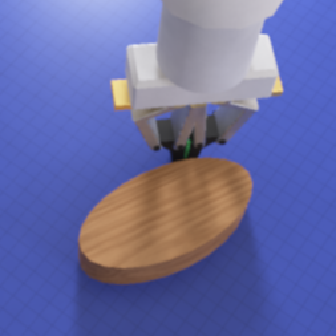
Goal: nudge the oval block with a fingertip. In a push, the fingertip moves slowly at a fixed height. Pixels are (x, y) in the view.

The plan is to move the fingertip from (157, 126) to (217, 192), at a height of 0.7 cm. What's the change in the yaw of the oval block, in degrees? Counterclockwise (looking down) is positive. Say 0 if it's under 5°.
-26
